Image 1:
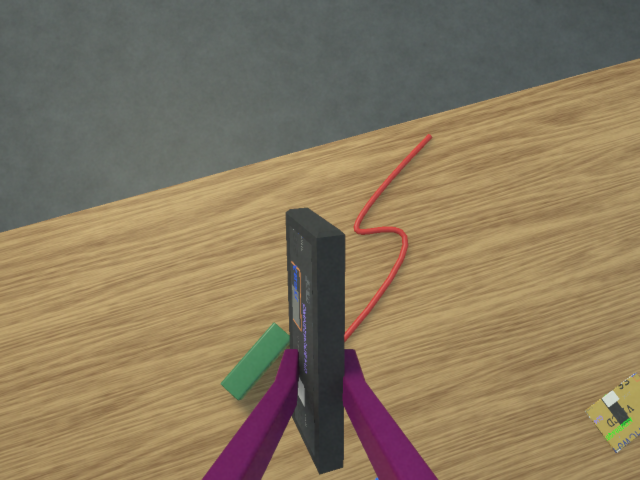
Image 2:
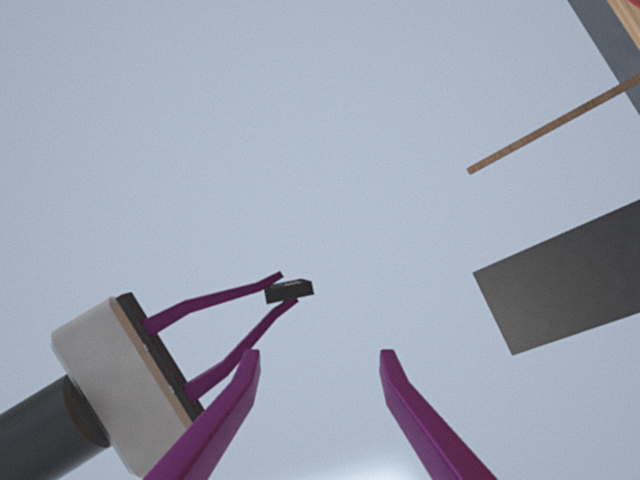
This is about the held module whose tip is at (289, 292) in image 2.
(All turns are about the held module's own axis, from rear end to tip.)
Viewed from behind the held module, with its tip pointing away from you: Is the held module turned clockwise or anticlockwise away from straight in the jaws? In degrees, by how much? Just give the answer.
21° anticlockwise
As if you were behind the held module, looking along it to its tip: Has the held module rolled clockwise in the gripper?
No
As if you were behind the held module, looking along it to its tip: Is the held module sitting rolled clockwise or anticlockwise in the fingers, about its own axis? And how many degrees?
21° anticlockwise
